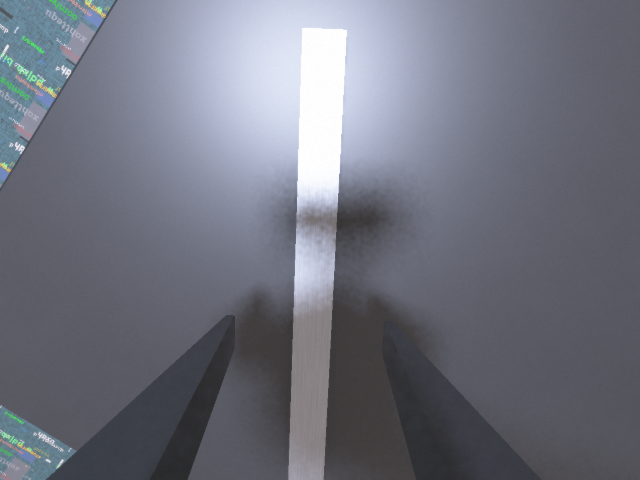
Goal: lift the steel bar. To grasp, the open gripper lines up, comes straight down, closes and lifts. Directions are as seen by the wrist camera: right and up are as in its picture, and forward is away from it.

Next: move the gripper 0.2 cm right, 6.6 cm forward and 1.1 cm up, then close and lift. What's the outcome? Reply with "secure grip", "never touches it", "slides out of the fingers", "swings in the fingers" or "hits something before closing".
never touches it

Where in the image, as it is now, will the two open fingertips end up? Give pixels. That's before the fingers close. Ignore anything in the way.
[262, 285] and [370, 289]

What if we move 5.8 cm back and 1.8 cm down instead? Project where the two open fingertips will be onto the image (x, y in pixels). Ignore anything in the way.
[192, 445] and [413, 452]

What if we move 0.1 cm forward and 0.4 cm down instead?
[235, 340] and [382, 345]
